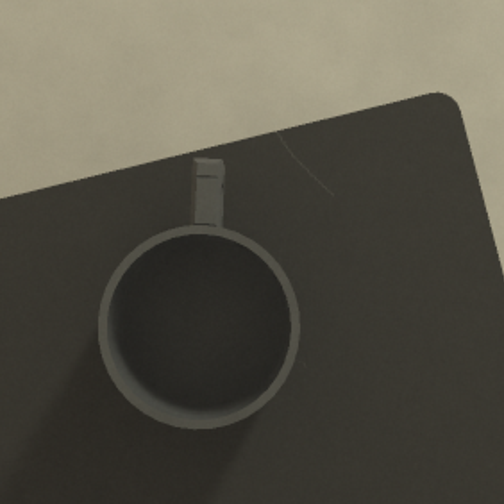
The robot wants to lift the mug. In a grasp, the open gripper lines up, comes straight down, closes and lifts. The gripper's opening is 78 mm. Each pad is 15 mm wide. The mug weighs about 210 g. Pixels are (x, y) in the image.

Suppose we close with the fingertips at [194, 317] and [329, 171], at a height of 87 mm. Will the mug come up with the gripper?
No
